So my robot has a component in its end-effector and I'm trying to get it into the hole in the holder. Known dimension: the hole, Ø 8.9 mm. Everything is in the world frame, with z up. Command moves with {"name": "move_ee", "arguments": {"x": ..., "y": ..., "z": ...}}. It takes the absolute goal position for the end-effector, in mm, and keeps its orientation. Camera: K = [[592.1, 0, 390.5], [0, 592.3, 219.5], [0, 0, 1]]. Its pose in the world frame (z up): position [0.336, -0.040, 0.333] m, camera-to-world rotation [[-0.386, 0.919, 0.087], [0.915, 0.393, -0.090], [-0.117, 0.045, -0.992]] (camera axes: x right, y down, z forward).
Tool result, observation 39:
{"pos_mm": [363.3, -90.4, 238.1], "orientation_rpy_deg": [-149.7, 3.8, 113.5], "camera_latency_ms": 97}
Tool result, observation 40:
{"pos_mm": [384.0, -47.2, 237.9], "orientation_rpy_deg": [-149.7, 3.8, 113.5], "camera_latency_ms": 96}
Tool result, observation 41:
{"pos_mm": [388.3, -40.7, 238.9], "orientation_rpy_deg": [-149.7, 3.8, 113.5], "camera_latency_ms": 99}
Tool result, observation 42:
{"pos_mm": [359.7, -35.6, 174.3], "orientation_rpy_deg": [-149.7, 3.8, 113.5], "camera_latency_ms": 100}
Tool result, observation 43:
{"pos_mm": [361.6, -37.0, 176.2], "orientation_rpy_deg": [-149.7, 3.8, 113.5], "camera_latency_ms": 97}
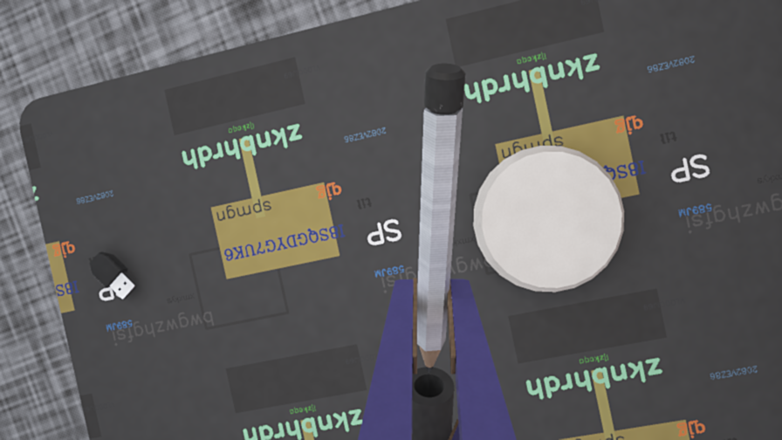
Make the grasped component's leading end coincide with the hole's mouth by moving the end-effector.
{"name": "move_ee", "arguments": {"x": 368.2, "y": -34.7, "z": 167.2}}

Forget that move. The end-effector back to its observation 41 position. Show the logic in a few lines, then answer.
Now at [361.6, -37.0, 176.2]
Move by [26.7, -3.7, 62.7]
x: 361.6 + 26.7 = 388.3
y: -37.0 - 3.7 = -40.7
z: 176.2 + 62.7 = 238.9
=> {"name": "move_ee", "arguments": {"x": 388.3, "y": -40.7, "z": 238.9}}
